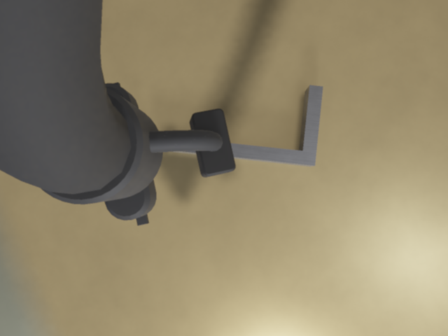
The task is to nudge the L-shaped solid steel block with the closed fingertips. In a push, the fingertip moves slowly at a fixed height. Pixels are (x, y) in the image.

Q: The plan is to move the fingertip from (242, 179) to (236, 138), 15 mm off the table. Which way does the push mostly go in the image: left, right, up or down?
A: up

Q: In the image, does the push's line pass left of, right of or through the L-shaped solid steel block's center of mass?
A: Left of it

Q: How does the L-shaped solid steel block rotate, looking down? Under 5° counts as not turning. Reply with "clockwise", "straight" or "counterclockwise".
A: clockwise
